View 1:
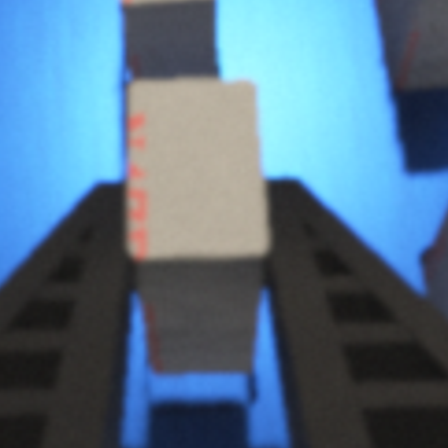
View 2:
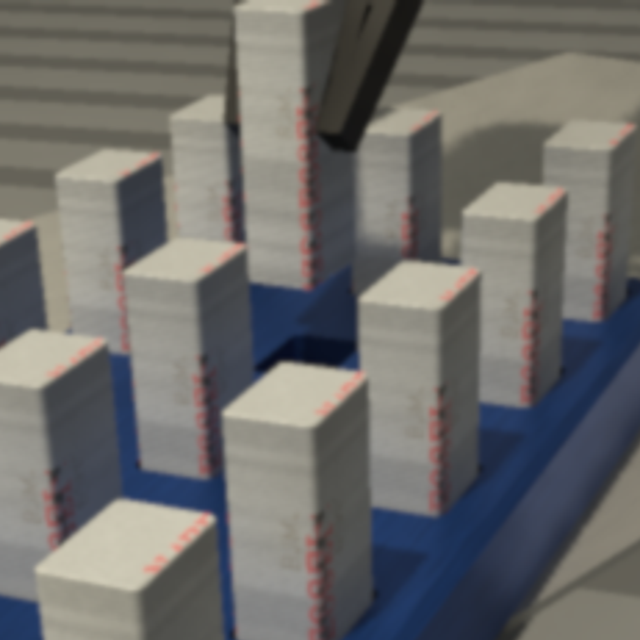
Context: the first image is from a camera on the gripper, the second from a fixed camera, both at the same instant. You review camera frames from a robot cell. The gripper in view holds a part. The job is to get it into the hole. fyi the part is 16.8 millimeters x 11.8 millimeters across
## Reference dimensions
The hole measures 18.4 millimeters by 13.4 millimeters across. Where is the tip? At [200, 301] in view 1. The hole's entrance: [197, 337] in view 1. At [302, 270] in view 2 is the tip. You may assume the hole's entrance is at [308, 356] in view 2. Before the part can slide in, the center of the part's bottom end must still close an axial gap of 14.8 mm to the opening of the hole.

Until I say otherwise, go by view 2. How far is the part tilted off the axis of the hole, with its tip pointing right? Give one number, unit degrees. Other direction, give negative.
0
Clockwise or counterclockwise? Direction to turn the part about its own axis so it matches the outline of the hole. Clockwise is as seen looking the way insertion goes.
Counterclockwise
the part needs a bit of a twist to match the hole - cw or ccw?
ccw
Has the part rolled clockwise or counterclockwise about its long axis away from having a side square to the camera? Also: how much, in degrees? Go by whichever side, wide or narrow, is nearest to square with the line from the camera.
28° clockwise
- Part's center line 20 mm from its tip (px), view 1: [198, 246]
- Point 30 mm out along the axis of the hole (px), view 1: [194, 262]
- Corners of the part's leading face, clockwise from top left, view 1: [147, 233], [248, 230], [255, 374], [149, 376]
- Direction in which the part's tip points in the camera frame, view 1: [0.05, 0.49, 0.87]
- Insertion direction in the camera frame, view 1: [0.05, 0.49, 0.87]
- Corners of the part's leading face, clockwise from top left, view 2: [246, 282], [294, 251], [357, 259], [311, 291]
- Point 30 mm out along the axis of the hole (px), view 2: [302, 177]
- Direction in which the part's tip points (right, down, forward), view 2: [0.04, 0.86, 0.51]
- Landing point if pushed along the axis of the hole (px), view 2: [305, 356]
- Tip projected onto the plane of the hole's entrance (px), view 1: [201, 335]
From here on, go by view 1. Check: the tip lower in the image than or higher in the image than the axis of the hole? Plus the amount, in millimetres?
0 mm
